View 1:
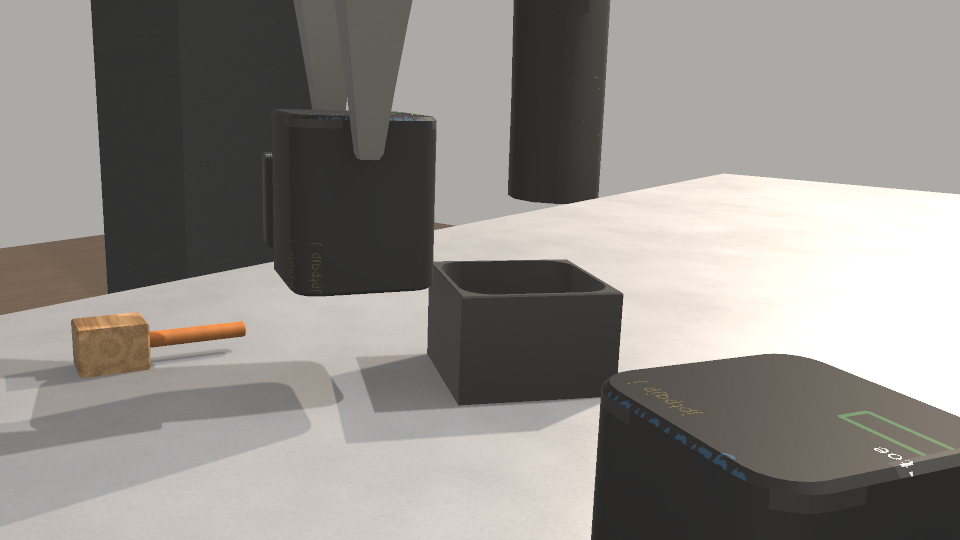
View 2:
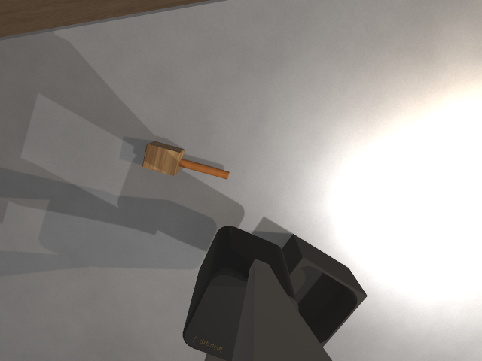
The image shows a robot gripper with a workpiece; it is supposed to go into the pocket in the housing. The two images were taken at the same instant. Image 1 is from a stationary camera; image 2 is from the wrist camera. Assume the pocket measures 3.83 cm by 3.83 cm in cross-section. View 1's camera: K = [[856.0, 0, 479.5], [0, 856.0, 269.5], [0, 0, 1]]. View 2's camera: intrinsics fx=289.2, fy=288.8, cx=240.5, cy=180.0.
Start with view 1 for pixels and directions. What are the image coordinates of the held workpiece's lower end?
[351, 278]
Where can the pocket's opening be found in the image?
[520, 275]
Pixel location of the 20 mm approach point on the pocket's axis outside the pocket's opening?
[523, 200]
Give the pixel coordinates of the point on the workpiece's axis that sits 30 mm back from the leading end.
[351, 158]
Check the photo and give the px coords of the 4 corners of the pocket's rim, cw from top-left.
[435, 262], [564, 260], [616, 291], [466, 295]
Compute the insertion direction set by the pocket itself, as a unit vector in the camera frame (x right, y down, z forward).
[-0.04, 0.98, 0.21]
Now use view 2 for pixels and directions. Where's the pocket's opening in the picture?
[311, 306]
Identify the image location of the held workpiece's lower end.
[240, 264]
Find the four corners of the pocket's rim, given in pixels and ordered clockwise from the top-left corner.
[303, 260], [363, 297], [319, 348], [260, 315]
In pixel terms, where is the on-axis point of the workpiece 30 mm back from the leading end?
[240, 304]
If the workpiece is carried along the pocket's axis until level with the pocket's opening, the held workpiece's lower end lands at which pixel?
[240, 264]
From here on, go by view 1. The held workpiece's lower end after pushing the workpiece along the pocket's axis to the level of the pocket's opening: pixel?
[351, 278]
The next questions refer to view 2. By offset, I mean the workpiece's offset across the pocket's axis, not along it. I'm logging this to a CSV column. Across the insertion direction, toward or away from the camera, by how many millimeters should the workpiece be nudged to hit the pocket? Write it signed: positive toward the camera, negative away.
-31.4
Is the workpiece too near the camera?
Yes
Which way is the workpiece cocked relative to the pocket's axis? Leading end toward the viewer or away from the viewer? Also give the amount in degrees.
0°
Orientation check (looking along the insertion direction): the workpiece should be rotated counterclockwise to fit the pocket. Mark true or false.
False
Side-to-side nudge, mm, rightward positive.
31.3 mm
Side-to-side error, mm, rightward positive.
-31.3 mm
